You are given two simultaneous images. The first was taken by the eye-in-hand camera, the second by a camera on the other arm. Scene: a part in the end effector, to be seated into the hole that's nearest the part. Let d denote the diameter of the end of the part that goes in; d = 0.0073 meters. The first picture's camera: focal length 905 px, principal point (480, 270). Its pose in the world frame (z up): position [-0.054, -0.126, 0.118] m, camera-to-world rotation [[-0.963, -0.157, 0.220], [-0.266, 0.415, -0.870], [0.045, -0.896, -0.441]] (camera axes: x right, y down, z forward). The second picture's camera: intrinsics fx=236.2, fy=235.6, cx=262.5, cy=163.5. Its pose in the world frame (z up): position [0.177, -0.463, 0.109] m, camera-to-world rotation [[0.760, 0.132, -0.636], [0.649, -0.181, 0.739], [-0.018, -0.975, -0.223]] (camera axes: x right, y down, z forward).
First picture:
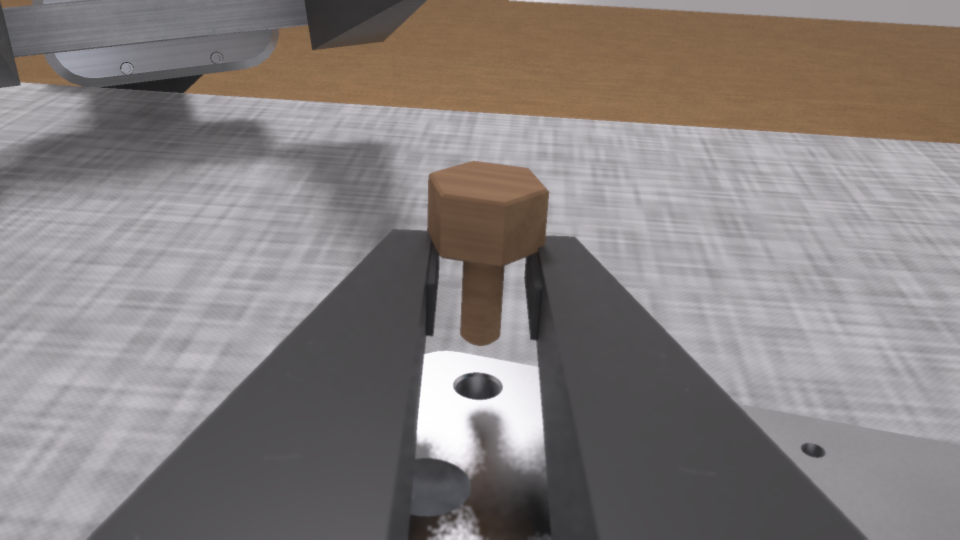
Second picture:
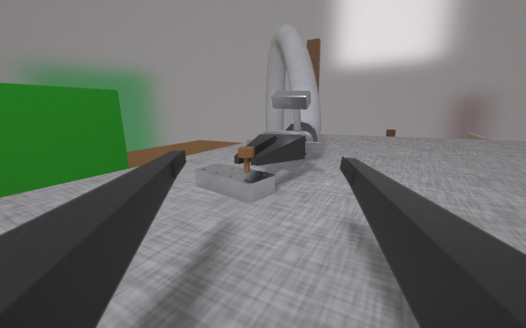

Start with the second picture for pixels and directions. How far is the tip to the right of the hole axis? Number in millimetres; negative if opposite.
0.0

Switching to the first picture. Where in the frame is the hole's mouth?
(477, 385)

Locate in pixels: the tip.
(479, 338)

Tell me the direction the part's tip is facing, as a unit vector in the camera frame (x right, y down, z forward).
[-0.04, 0.90, 0.44]

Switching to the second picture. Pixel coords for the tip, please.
(247, 172)

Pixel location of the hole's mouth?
(247, 180)

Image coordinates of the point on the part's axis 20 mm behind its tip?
(246, 156)

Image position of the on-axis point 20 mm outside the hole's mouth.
(246, 164)

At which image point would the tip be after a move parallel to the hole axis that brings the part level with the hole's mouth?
(247, 180)

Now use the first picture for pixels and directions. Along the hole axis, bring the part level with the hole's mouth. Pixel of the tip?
(477, 385)
